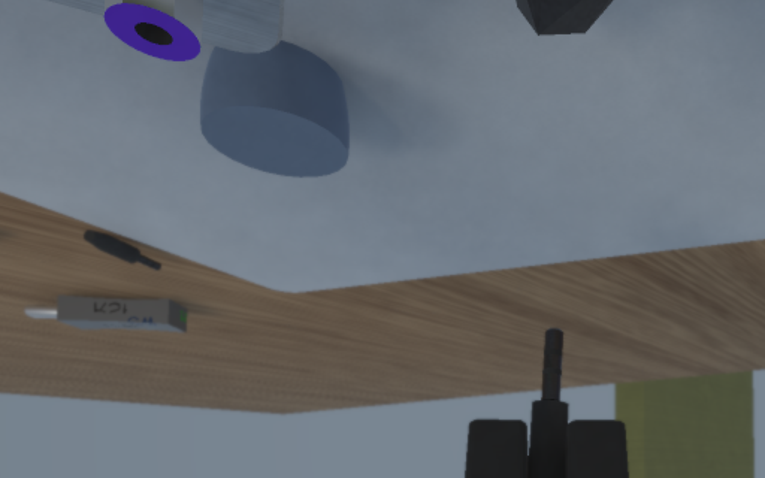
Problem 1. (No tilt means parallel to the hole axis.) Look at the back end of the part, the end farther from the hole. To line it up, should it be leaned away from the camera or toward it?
Away
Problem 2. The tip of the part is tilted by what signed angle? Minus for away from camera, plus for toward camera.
-4°
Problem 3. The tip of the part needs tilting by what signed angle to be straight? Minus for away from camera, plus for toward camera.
+4°
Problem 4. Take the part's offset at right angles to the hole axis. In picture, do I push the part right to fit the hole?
No
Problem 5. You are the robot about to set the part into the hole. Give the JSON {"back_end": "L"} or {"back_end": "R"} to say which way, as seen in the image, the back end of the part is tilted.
{"back_end": "L"}
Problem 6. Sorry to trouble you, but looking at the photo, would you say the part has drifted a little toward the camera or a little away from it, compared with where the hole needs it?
away
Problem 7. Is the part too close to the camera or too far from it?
Too far
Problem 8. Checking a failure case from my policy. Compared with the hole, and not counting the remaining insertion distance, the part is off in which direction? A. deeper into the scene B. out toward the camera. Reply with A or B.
A
